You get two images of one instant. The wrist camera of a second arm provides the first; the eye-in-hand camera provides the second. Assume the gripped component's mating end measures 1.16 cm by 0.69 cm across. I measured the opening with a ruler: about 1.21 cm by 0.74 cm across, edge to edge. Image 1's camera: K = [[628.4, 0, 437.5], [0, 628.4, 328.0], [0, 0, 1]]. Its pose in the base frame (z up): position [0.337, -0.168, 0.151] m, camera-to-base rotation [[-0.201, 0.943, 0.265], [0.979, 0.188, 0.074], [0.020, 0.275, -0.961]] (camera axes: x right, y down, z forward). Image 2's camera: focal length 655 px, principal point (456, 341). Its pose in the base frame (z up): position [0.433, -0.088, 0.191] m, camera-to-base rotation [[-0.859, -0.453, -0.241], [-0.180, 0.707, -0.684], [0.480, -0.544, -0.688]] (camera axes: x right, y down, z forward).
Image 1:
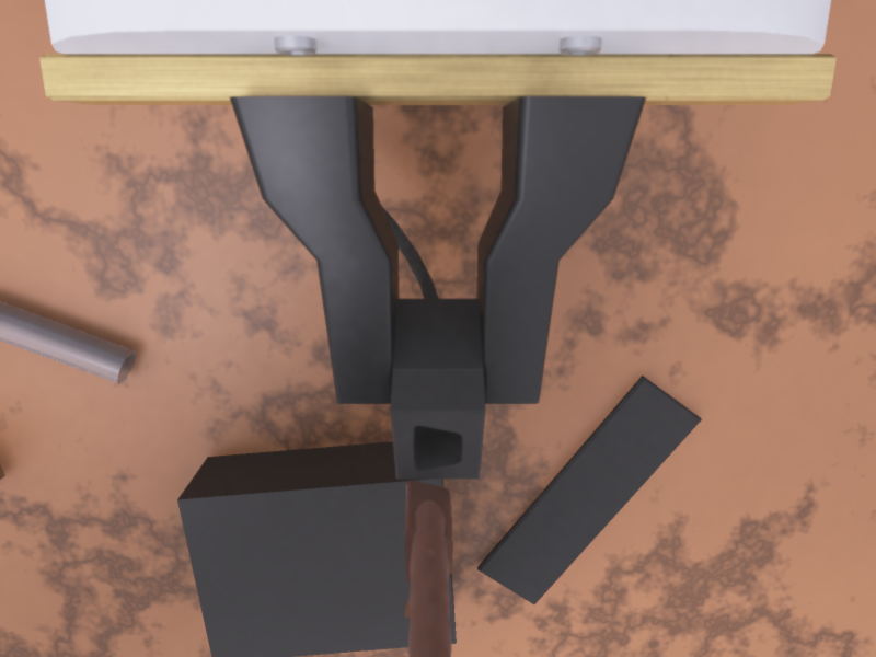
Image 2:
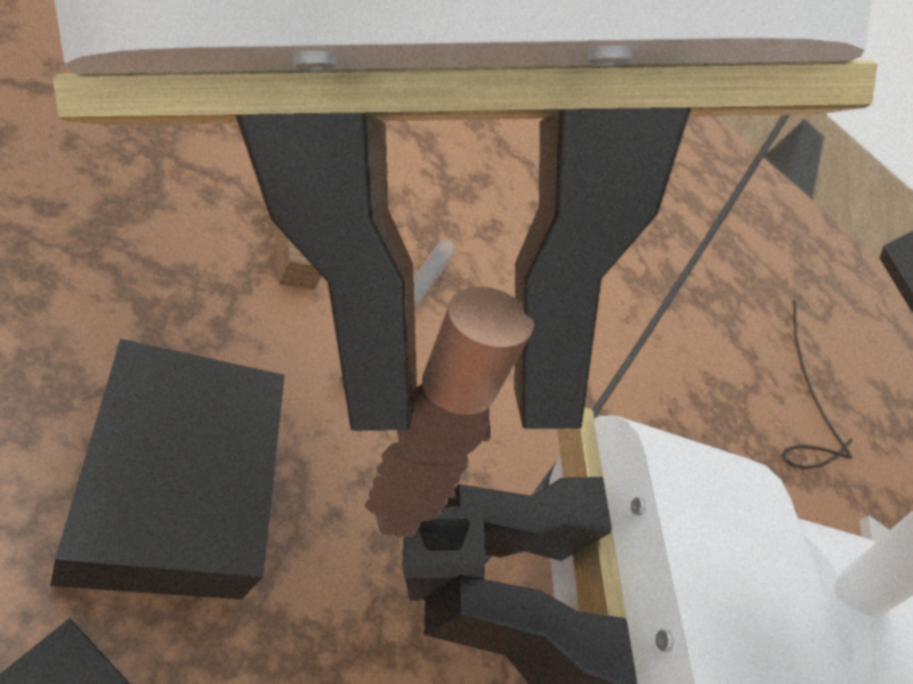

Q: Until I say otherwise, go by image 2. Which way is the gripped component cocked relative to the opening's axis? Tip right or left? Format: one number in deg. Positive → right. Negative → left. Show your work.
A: Tip at (397, 521)
50 mm back along its center line: (451, 402)
If it were straight, that would be at (370, 392)
The difference has a component of 78.7 px right
At about 6.11 px/mm, that's 78.7 / 6.11 = 12.9 mm
Its tail end leans asin(12.9 / 50) = 15° that way, so its tip points left
So: -15

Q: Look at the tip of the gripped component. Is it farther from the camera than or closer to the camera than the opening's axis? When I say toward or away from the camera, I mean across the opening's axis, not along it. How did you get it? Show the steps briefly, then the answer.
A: Image 2: tip at (397, 521), opening at (443, 534)
Image 1: tip at (428, 505), opening at (437, 449)
Let g be the gap along the axis, d the offset away from image 2's camera, and s the offset to the right in image 2
s ≈ -9.8 mm
In image 2 it looks 3.6 mm out along the axis: 0.39 g + 0.92 d + 0.07 s = 3.6
In image 1 it looks 8.9 mm out along the axis: 0.83 g + 0.09 d - 0.54 s = 8.9
Solving: g = 4.0 mm, d = 3.0 mm
So: Farther

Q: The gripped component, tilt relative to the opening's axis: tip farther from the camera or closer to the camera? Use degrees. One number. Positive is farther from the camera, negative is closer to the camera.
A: 4

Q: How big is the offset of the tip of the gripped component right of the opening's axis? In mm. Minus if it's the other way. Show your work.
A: Tip at (397, 521), opening at (443, 534)
Gap along the axis ≈ 3.9 mm
Pushed straight in, it lands at (398, 528)
Its miss has a component of 43.4 px left
Scale that way ≈ 4.44 px/mm
Offset = 43.4 / 4.44 = 9.8 mm
So: -9.8

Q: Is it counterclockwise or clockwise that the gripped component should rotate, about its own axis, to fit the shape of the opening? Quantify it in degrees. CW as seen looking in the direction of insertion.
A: 0°

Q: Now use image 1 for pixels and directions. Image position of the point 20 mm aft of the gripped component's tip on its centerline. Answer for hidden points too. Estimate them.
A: (429, 618)

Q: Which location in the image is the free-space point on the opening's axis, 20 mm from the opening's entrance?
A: (437, 579)

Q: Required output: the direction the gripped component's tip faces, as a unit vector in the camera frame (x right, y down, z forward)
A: [-0.02, -0.50, 0.86]

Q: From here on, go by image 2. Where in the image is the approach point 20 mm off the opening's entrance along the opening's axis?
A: (440, 494)

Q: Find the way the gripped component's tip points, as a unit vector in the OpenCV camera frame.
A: [-0.25, 0.60, 0.76]

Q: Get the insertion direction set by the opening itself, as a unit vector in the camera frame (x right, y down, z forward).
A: [0.02, 0.64, 0.77]

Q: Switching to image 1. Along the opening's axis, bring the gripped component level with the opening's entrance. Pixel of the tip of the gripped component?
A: (429, 483)
